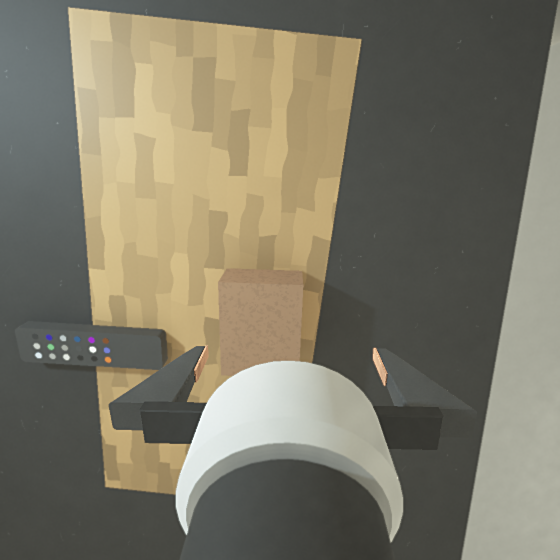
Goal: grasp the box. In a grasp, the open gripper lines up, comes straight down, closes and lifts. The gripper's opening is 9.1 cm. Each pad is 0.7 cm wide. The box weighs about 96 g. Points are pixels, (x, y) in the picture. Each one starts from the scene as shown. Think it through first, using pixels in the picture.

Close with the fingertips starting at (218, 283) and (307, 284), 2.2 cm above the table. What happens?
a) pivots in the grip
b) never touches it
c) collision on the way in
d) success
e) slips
Way in: clear.
The fingers overlap it by 2.5 cm from their tips.
Width at the pads: 8.0 cm
Once gripped, the pads press on it head-on.
Weight: about 96 g
Center of mass: (262, 322), 4.3 cm horizontally from the middle of where it's gripped
The pads can hold that.
Answer: d

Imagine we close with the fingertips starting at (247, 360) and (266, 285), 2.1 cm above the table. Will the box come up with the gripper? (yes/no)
Way in: a finger hits the box at (261, 292).
Answer: no

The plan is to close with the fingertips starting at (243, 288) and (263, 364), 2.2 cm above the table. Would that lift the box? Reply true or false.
Way in: a finger hits the box at (236, 296).
Answer: false

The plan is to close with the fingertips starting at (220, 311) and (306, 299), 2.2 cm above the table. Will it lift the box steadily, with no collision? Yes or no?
Way in: clear.
The fingers overlap it by 2.4 cm from their tips.
Width at the pads: 8.2 cm
Once gripped, the pads press on it about 10° from head-on.
Weight: about 96 g
Center of mass: (262, 322), 1.8 cm horizontally from the middle of where it's gripped
The pads can hold that.
Answer: Yes

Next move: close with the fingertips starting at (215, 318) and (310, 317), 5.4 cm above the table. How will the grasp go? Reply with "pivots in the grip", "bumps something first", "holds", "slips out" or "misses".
Way in: clear.
Between the pads: nothing. They close 0.7 cm short of it.
Answer: misses

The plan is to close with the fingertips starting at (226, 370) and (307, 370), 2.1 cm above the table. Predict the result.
Way in: clear.
Between the pads: nothing. They close 0.3 cm to the side of it.
Answer: The fingers miss it, and close on air.
